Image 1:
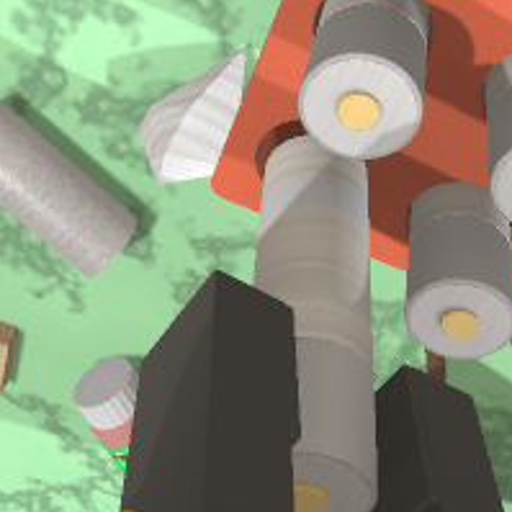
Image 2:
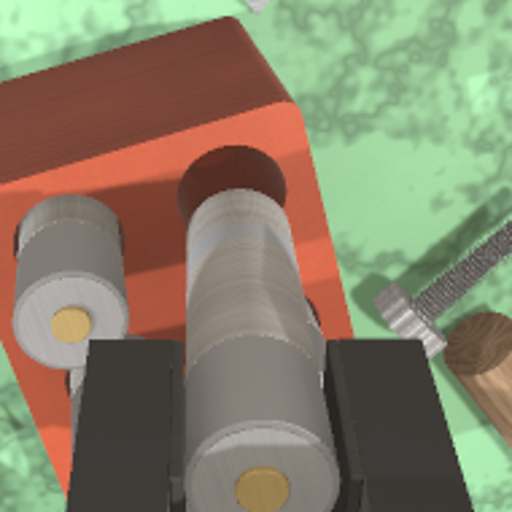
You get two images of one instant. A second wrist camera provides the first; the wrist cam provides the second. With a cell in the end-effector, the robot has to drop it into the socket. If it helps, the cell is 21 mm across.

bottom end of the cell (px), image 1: [315, 173]
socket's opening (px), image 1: [308, 165]
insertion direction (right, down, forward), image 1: [0.20, -0.52, 0.83]
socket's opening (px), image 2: [231, 196]
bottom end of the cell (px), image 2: [238, 234]
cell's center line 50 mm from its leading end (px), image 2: [253, 390]
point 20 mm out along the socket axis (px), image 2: [250, 242]
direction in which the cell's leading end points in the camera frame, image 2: [0.01, -0.35, 0.94]
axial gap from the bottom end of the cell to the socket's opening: 8 mm
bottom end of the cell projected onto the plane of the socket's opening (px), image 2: [232, 216]
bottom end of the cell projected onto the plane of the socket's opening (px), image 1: [320, 151]
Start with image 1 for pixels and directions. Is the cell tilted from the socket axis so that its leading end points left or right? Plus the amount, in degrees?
left, 7 degrees
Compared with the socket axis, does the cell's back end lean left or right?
right
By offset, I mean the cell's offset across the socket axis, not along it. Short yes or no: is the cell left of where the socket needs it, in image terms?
No
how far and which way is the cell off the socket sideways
2 mm right
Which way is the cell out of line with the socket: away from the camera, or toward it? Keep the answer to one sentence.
It is out of line toward the camera.
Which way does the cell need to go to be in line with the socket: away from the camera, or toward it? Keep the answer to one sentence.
It needs to go away from the camera.
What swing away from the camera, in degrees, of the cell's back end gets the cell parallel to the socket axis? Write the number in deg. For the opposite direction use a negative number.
-4
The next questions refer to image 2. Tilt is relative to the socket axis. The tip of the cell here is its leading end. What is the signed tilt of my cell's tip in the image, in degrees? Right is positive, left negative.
7°
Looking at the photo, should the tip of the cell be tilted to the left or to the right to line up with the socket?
To the left.
